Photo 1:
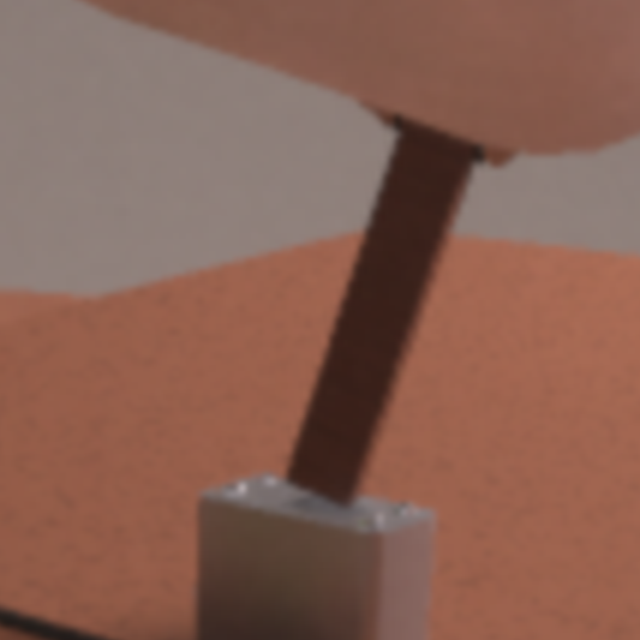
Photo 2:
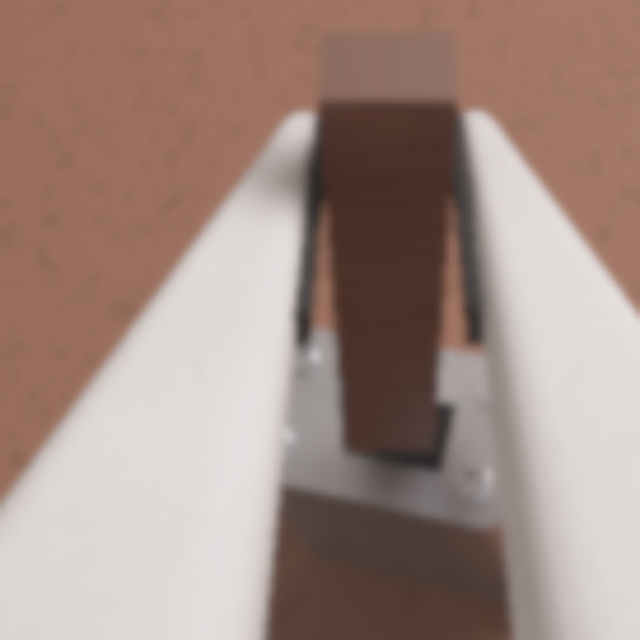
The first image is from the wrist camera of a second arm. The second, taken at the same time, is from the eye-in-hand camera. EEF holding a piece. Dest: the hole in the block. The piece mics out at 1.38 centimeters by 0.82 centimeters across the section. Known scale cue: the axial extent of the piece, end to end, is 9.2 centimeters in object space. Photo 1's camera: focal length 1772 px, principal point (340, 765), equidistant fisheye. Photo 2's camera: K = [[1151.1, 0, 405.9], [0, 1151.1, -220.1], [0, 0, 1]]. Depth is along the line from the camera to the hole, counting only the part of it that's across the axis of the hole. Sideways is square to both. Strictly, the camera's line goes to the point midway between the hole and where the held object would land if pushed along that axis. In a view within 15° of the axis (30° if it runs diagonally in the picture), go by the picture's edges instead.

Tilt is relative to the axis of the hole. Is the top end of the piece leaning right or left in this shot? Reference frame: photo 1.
Right.
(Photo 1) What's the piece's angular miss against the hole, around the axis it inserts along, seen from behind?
17 degrees counterclockwise
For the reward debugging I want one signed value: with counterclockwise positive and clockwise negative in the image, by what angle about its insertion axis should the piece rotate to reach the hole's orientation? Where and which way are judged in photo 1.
-17°
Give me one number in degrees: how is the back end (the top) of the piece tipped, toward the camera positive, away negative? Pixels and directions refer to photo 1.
+9°
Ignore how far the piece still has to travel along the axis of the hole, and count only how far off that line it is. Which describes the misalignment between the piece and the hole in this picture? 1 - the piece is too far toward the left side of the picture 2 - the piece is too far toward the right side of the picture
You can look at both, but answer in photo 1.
1
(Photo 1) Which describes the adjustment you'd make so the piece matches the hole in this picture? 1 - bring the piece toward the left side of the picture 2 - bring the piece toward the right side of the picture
2
